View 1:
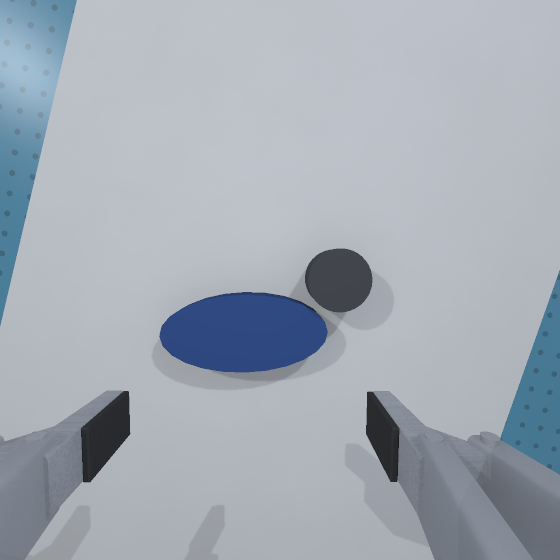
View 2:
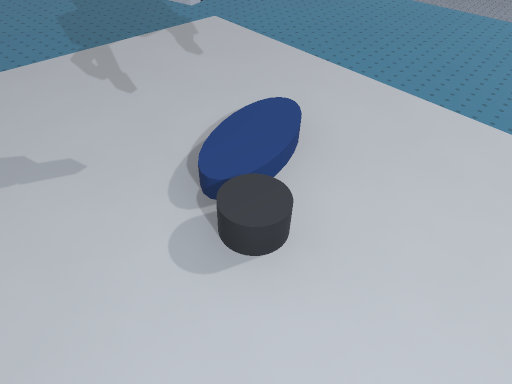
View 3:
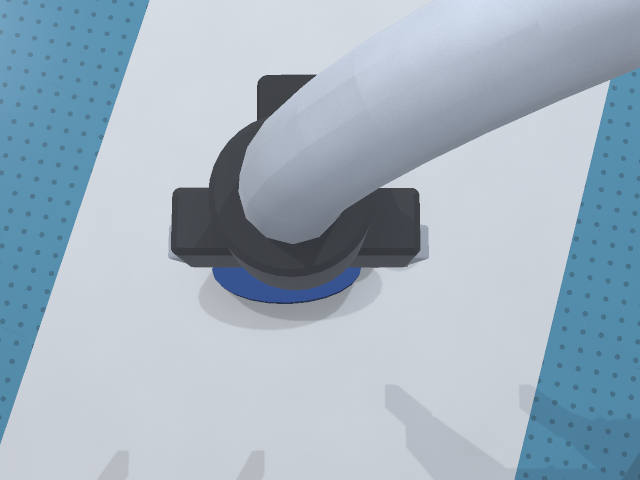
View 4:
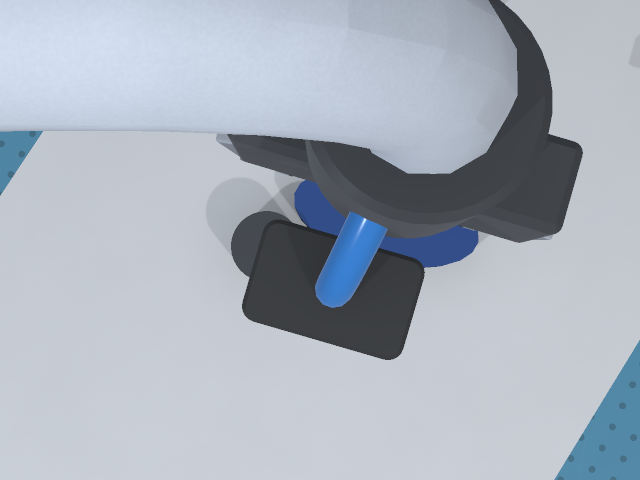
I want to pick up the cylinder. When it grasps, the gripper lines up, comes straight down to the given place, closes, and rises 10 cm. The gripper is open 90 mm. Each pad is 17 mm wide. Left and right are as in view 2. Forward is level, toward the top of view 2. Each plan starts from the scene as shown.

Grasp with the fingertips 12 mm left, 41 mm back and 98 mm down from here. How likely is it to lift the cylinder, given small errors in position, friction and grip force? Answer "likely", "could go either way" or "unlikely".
unlikely

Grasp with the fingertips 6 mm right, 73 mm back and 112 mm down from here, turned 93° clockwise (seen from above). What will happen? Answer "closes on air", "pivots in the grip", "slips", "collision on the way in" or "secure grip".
secure grip

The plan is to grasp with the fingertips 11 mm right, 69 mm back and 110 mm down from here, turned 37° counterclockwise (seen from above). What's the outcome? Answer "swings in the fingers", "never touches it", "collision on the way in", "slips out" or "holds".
collision on the way in

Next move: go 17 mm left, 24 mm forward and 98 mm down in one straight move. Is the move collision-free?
Yes.
